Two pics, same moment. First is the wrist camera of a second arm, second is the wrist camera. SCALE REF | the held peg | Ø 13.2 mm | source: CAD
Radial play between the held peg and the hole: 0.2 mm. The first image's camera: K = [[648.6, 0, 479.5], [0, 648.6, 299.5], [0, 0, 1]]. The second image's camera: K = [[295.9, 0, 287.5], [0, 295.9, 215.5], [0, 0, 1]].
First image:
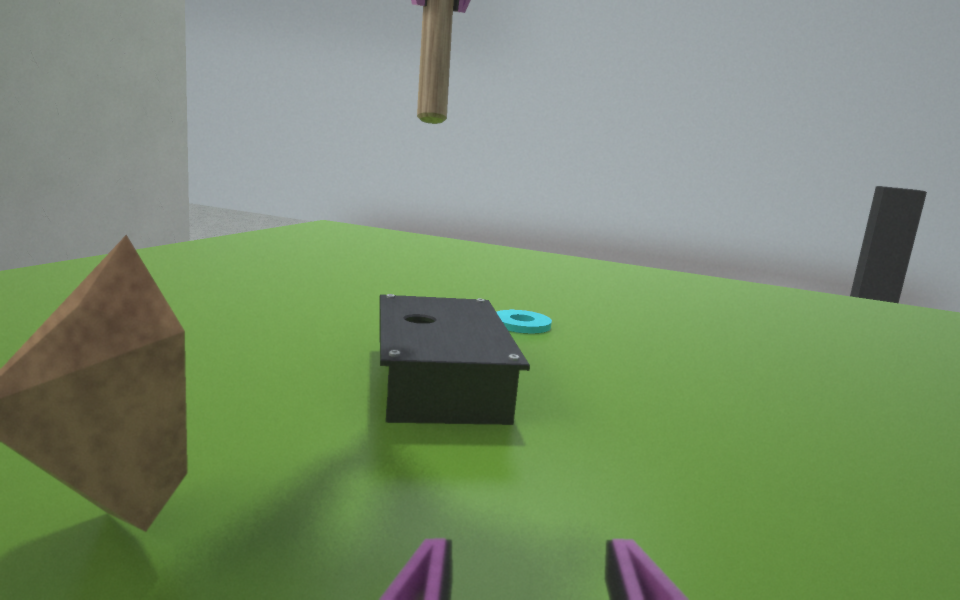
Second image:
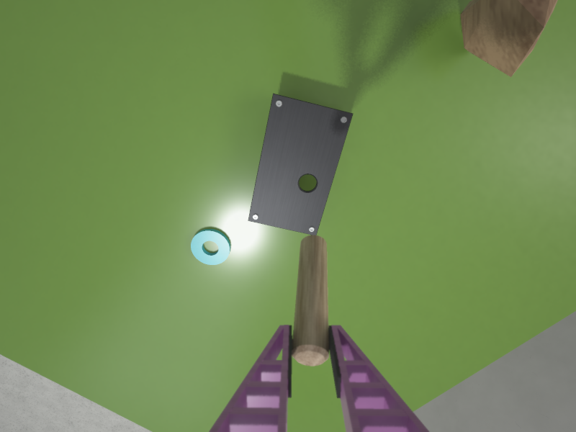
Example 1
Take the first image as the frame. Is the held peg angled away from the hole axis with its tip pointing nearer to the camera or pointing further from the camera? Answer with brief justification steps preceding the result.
If it were straight, the held peg would be seen about 91° from end-on
It's seen about 107° from end-on
Its tail end leans 107 - 91 = 16° further from the camera, so its tip points nearer to the camera
Answer: Nearer
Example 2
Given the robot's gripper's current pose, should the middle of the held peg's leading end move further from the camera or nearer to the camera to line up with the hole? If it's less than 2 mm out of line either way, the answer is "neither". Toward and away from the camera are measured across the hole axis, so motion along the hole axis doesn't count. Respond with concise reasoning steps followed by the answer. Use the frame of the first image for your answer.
The first image: tip at [431, 120], hole at [419, 318]
The second image: tip at [313, 243], hole at [307, 183]
Let g be the gap along the axis, d the offset away from the first image's camera, and s the offset to the right in the first image
s ≈ -0.9 mm
In the first image it looks 86.8 mm out along the axis: 0.96 g + 0.28 d = 86.8
In the second image it looks 29.8 mm out along the axis: 0.29 g + 0.85 d - 0.43 s = 29.8
Solving: g = 89.2 mm, d = 4.2 mm
Answer: Nearer
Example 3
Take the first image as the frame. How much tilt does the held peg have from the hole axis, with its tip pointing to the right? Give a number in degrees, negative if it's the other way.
1
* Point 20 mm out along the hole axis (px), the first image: [422, 276]
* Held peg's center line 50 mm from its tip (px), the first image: [438, 7]
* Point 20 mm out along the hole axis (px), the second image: [308, 191]
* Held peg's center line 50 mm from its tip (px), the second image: [310, 335]
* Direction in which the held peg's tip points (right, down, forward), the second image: [0.09, -0.61, 0.79]
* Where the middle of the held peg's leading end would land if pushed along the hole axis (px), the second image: [306, 189]
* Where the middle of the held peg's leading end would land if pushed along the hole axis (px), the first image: [418, 315]
